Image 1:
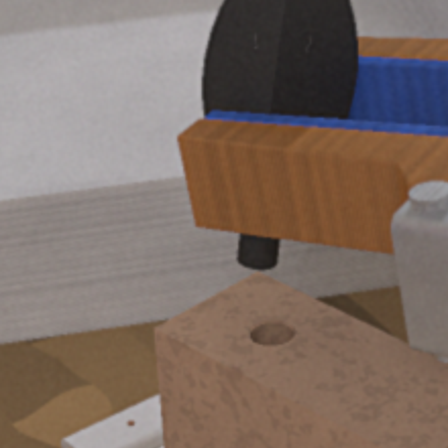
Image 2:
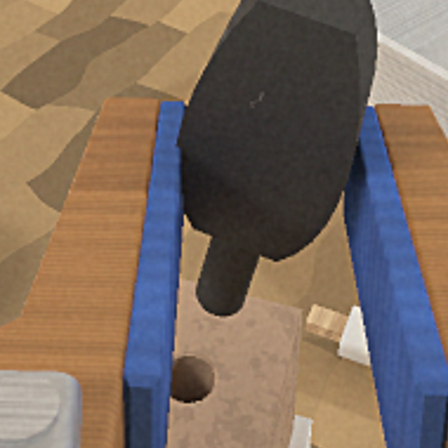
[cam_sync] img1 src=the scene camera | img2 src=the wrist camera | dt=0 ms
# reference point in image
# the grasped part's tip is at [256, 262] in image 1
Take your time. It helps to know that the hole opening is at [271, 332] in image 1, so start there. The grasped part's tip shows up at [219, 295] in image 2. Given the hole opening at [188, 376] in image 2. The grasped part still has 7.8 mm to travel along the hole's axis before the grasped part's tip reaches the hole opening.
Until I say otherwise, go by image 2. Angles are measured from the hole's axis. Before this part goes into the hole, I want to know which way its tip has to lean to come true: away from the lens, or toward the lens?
Toward the lens
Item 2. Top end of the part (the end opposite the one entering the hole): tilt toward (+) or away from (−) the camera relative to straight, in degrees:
4°
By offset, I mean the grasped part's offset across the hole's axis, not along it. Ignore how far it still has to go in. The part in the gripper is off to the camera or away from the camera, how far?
Away from the camera, 3.4 mm.
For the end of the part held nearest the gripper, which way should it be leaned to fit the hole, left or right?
left
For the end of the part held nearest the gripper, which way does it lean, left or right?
right
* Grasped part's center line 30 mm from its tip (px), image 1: [285, 33]
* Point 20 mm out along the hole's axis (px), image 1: [265, 193]
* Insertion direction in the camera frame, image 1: [0.01, 0.84, 0.54]
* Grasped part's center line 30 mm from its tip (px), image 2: [290, 74]
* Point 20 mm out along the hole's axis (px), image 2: [189, 230]
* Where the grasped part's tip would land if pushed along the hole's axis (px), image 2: [218, 348]
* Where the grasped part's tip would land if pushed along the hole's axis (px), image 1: [259, 314]
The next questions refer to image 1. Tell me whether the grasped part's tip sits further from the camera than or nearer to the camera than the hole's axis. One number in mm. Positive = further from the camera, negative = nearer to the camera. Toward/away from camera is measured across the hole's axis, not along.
4.4
